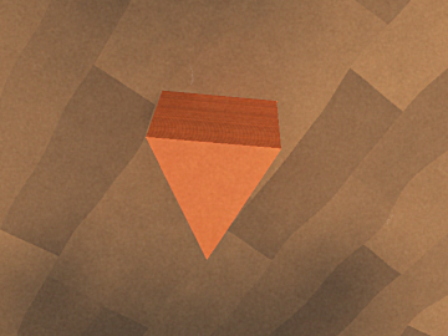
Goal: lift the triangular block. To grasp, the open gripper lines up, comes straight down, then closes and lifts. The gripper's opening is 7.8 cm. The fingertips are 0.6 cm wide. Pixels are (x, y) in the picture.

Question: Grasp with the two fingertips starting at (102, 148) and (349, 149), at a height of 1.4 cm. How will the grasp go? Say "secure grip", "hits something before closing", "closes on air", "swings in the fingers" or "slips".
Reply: secure grip
